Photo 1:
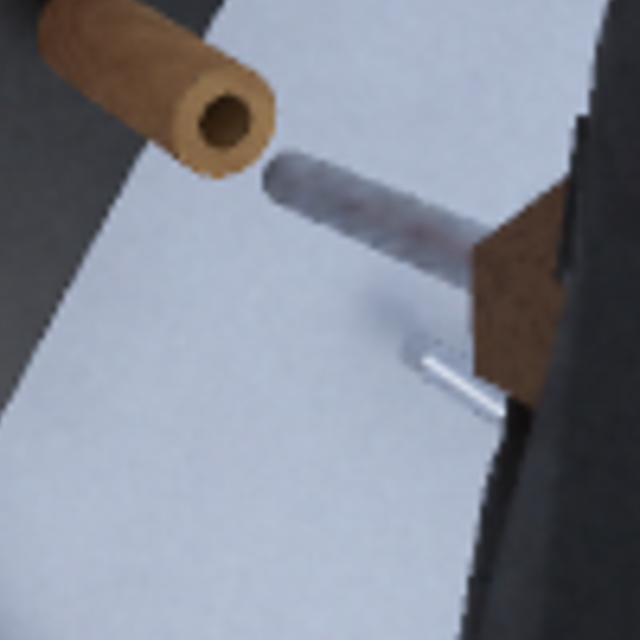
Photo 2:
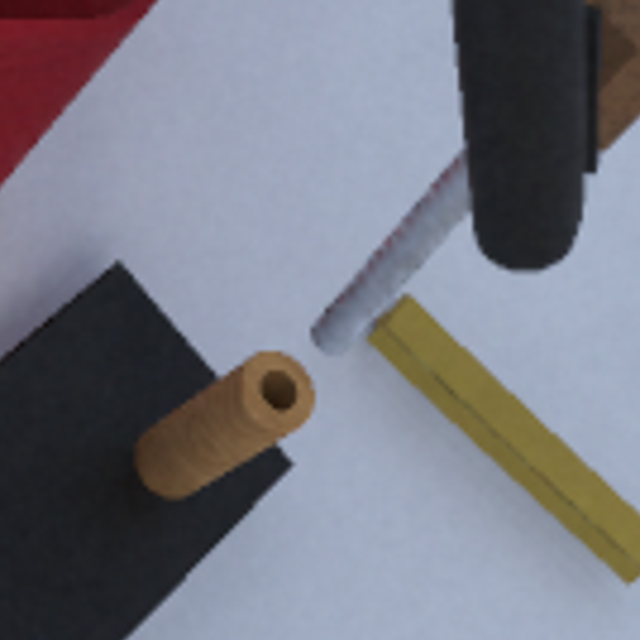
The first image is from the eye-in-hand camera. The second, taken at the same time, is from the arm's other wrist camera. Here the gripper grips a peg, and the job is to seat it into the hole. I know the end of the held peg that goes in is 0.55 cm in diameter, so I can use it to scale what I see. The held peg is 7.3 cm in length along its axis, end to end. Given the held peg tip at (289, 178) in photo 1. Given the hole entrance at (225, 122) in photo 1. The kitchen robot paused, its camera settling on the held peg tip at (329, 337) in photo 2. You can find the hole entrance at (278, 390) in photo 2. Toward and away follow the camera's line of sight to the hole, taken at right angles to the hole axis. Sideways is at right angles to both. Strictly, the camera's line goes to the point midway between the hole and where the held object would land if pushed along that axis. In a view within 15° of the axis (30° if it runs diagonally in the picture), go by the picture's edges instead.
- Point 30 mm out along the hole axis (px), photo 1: (370, 215)
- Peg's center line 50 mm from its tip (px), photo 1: (543, 286)
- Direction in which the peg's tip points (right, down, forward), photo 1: [-0.49, -0.12, 0.86]
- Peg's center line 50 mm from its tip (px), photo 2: (524, 114)
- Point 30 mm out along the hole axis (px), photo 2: (388, 318)
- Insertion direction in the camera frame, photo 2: [-0.60, 0.43, 0.67]
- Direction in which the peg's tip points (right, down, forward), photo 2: [-0.53, 0.59, 0.61]
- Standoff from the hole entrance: 18.9 mm
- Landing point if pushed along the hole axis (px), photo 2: (263, 381)
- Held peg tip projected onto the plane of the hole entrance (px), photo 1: (203, 121)
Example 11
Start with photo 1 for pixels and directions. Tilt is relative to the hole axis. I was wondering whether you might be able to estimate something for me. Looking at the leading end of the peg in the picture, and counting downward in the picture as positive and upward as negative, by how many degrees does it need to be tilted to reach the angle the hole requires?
-4.2°
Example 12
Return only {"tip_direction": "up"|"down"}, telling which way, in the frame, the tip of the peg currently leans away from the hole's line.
{"tip_direction": "down"}
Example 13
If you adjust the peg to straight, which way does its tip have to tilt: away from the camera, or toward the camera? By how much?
Toward the camera, 9.4 degrees
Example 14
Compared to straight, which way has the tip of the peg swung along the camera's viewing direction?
Away from the camera
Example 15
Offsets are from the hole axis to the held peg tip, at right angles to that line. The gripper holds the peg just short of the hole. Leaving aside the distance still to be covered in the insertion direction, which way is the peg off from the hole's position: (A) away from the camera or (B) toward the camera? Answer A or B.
B
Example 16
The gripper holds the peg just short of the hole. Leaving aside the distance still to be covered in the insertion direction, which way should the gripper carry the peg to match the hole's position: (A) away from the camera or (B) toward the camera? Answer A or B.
A
